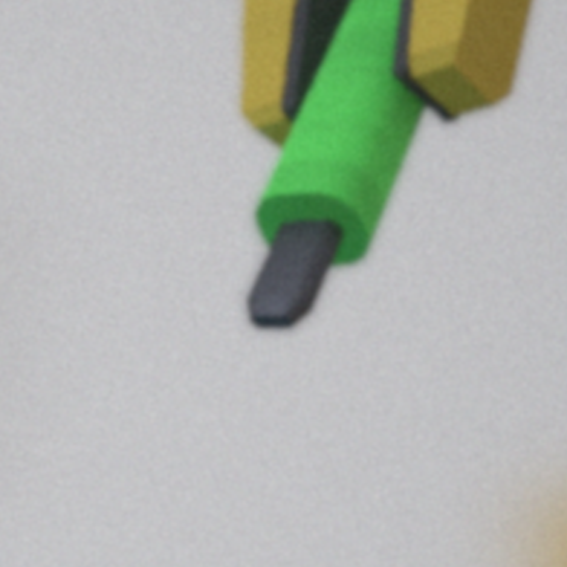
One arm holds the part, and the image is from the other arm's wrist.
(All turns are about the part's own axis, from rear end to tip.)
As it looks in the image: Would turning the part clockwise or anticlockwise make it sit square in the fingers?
anticlockwise

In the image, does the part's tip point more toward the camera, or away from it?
toward

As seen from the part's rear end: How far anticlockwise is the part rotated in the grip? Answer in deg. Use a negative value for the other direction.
12
